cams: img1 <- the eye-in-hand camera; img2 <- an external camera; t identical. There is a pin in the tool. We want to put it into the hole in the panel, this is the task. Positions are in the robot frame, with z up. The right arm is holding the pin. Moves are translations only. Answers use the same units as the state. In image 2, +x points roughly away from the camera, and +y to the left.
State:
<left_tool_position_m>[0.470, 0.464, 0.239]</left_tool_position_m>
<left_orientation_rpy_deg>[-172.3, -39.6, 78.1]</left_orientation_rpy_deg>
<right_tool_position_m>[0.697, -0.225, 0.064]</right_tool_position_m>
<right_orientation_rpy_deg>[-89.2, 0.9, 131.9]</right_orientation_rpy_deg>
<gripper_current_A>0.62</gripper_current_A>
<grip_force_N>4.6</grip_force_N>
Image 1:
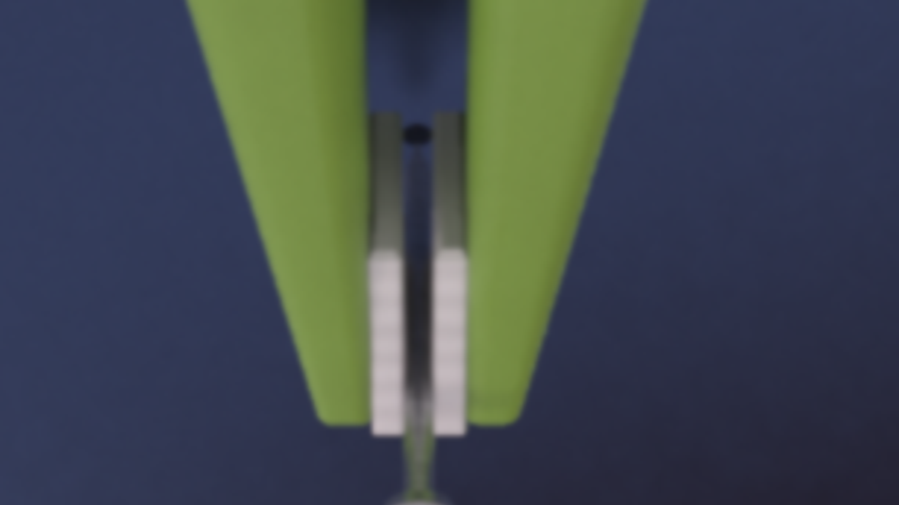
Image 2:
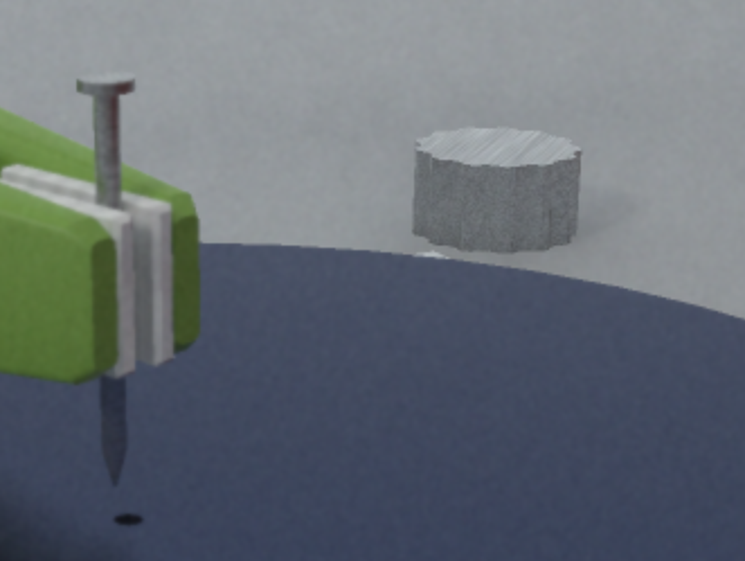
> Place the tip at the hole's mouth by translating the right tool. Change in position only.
[-0.001, -0.001, -0.003]
